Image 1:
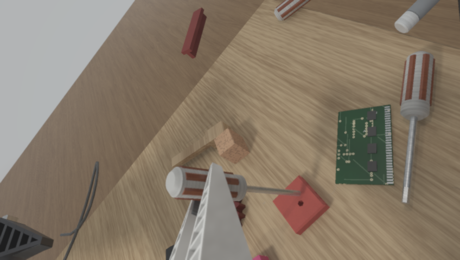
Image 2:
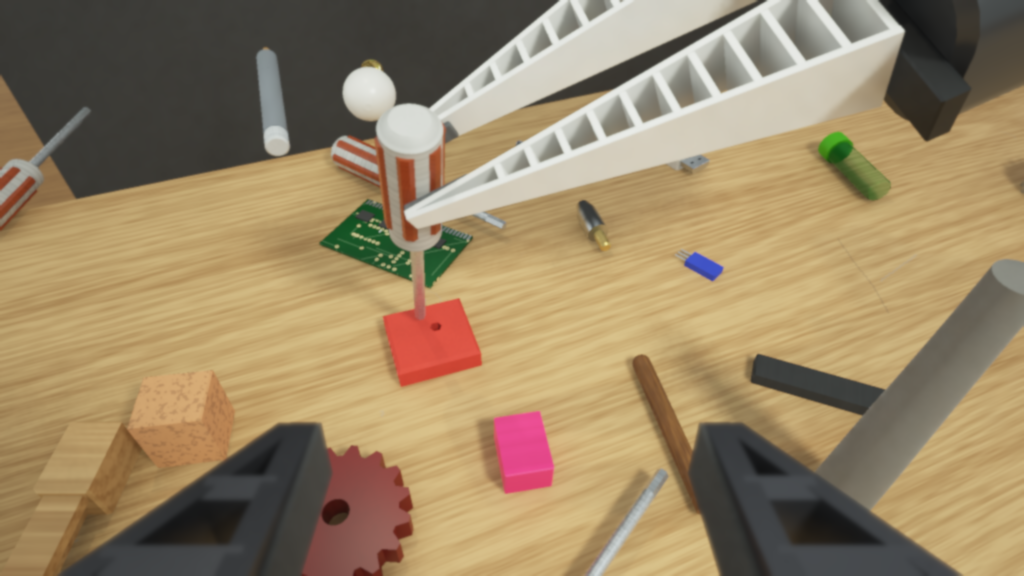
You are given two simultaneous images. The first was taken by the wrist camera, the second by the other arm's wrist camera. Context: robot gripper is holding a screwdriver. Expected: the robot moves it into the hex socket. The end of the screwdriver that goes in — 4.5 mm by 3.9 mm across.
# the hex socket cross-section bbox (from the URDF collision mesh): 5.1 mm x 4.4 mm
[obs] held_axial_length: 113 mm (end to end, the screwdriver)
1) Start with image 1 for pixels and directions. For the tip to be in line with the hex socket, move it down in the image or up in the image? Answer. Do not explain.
Down

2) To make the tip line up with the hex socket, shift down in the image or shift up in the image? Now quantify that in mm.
6 mm down

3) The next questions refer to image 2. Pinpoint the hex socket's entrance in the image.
(435,326)

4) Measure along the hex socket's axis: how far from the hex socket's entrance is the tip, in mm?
3 mm

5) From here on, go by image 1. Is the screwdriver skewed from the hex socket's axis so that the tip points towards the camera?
Yes

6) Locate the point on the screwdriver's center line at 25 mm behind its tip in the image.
(277,191)

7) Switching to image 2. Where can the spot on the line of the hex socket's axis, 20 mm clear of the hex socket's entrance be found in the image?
(432,292)

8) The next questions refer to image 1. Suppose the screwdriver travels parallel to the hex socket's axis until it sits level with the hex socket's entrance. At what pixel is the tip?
(301,194)

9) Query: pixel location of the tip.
(299,193)

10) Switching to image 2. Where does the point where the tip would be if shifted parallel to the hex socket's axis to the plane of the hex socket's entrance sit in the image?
(421,321)

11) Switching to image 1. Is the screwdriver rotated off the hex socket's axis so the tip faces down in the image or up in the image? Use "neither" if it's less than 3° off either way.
Up

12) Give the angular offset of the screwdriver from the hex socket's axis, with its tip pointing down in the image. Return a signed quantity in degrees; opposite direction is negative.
-15

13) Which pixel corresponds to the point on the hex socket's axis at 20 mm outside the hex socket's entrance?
(288,196)

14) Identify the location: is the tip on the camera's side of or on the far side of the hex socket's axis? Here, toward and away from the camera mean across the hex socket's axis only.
Far side

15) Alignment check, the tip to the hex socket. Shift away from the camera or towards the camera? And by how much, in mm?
3 mm towards

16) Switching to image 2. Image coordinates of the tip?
(420,315)

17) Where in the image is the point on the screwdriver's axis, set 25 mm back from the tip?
(418,286)

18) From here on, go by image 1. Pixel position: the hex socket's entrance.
(300,203)

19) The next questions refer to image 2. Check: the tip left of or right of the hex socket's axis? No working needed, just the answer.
Left

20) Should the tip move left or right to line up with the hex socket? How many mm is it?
6 mm right
